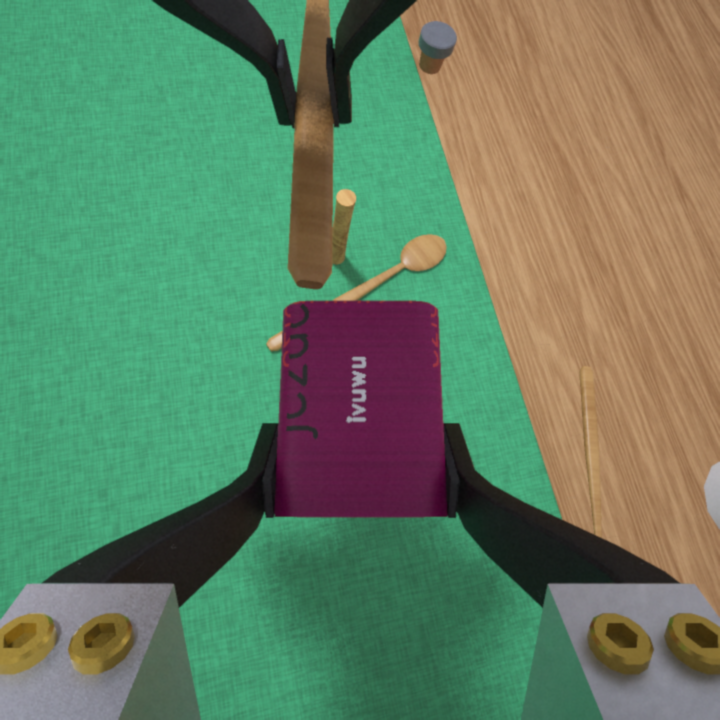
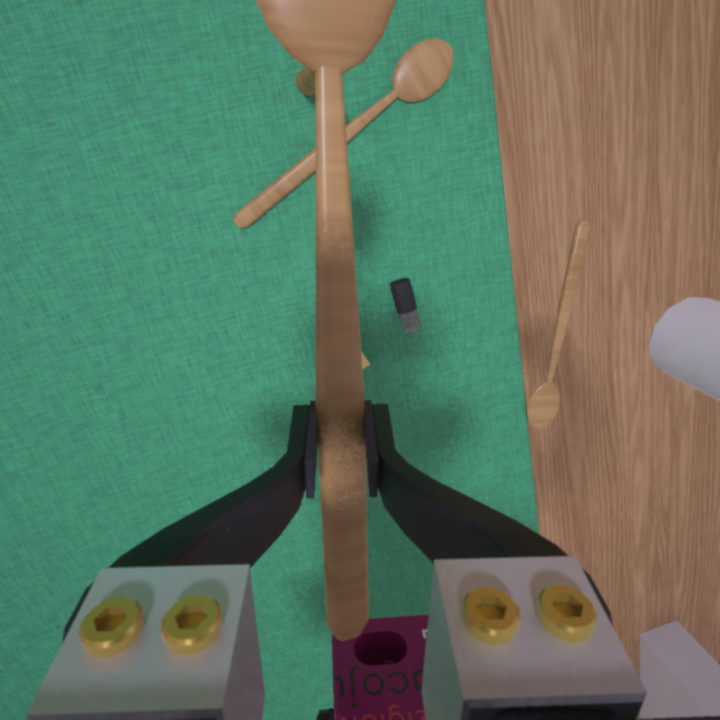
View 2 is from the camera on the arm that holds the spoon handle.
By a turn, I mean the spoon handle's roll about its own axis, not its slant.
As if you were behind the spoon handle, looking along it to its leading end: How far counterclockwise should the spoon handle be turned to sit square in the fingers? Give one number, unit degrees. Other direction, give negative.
-18
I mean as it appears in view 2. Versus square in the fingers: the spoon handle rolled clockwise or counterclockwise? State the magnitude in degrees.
18 degrees counterclockwise
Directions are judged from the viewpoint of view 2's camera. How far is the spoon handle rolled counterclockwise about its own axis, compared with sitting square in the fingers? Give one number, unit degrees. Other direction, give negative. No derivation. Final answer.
+18
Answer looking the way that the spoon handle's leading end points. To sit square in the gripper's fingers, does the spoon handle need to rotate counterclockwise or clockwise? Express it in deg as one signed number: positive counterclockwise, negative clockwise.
-18
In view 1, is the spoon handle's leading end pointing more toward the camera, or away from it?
Toward
